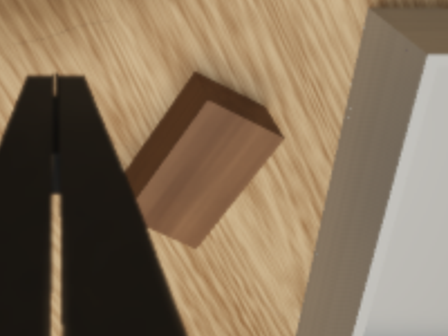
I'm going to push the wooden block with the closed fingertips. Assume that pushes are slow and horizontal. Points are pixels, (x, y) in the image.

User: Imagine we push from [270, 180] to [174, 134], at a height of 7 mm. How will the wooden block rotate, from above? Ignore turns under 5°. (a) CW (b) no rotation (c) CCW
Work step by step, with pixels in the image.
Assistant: In the image, it goes mostly left.
The center of mass is at [195, 161]. Projected to the push's height, it's at [193, 155].
The push's line passes above the center of mass.
Pushing left, above the center of mass, turns it counterclockwise.
Answer: c
